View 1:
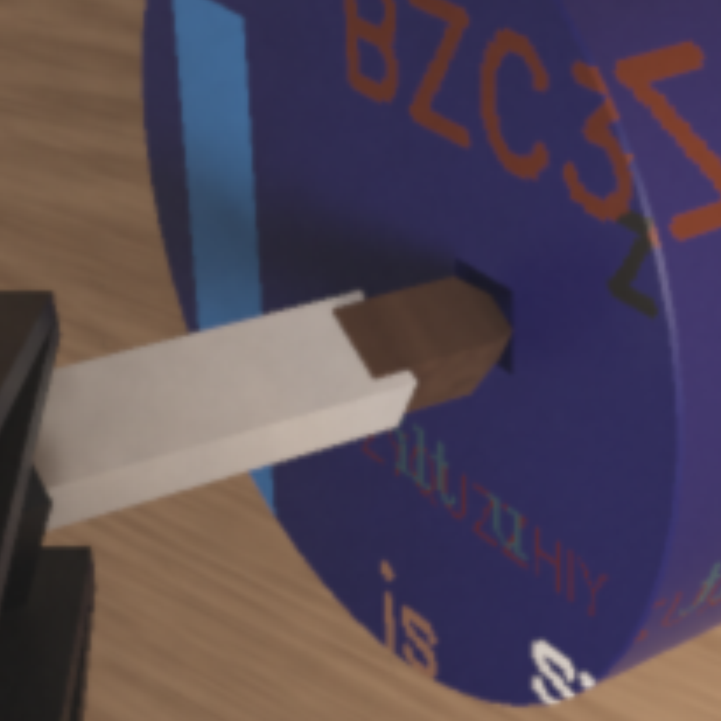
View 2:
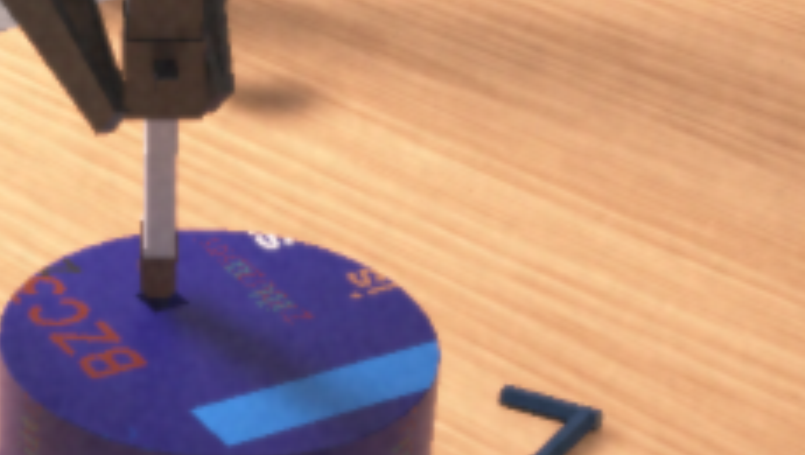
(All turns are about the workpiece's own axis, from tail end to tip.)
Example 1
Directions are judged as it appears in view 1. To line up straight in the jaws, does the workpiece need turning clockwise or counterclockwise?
Counterclockwise
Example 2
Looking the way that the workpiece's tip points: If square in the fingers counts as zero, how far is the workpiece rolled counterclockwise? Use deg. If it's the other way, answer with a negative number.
-27.0
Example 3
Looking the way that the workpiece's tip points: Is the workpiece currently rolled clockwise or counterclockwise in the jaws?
Clockwise
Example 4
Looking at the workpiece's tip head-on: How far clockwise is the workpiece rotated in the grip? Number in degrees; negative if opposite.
-27.0
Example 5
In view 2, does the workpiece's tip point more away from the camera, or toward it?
Away
